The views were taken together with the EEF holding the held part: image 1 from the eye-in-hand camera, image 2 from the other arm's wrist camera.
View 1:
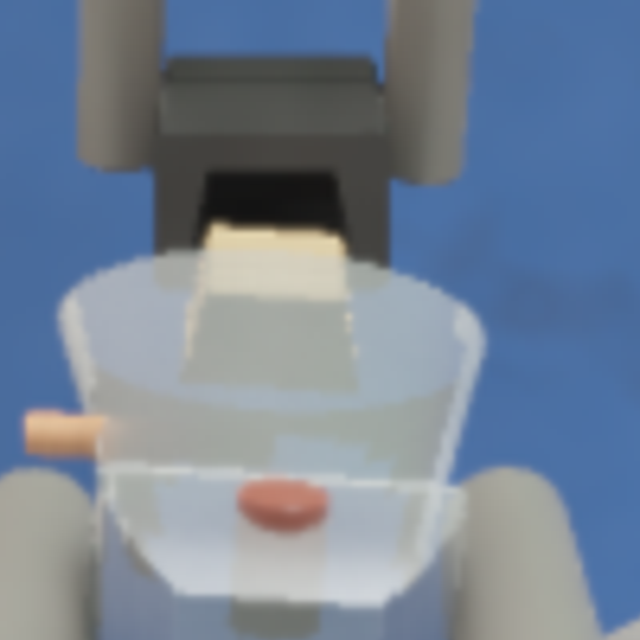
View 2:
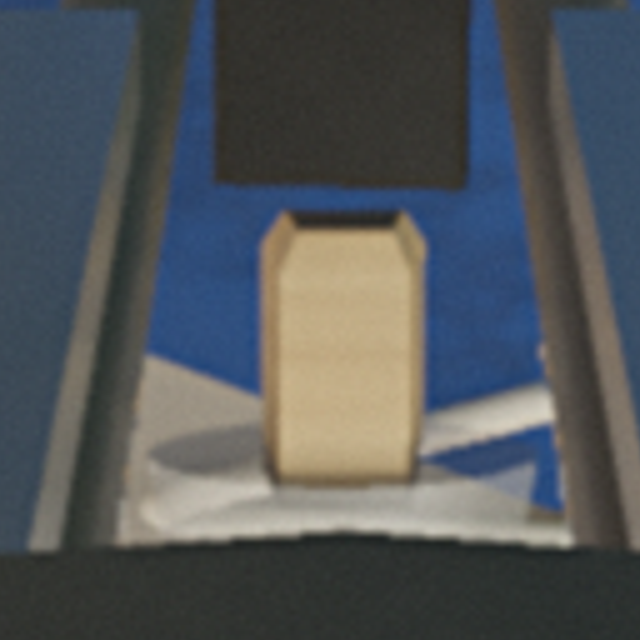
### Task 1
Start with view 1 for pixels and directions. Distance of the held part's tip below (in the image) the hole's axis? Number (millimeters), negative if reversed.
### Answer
2.7

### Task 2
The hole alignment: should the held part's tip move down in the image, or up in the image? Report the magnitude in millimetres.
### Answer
Up, 2.7 mm

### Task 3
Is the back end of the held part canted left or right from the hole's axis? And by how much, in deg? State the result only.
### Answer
0°

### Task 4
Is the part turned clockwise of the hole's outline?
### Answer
Yes.

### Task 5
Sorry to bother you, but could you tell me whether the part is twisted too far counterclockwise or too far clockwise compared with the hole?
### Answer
Clockwise
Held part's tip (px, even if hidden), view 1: (272, 264)
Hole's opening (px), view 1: (271, 212)
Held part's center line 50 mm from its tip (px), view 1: (273, 473)
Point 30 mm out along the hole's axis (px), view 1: (272, 315)
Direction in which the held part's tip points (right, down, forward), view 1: [-0.02, -0.31, 0.95]
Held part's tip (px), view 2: (344, 220)
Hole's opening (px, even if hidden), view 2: (343, 159)
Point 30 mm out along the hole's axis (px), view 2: (340, 537)
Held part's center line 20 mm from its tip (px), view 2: (343, 469)
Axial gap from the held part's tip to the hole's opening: 5.8 mm
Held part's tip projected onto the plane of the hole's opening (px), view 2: (345, 147)
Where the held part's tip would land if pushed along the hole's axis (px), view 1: (272, 245)
